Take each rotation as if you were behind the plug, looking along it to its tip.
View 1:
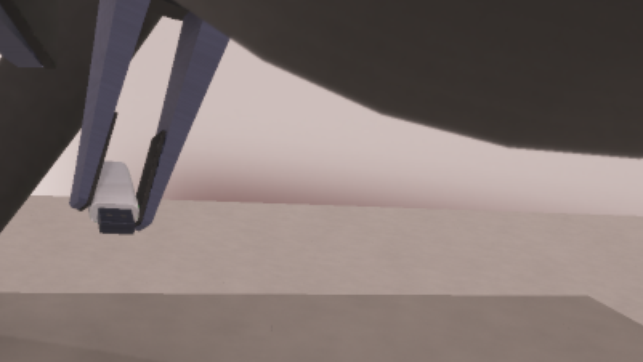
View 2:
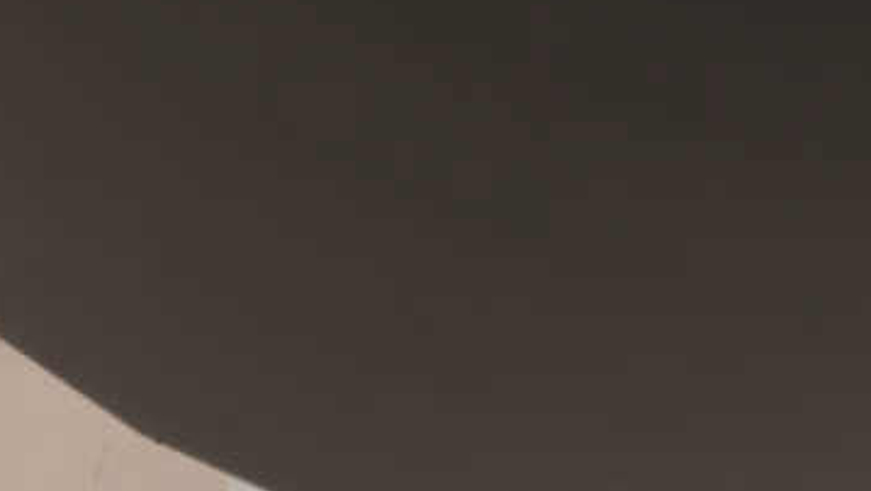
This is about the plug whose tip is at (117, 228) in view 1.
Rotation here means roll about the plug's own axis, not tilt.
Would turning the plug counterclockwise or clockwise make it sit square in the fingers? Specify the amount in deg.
Counterclockwise, 17°
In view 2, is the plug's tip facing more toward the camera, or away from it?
Away
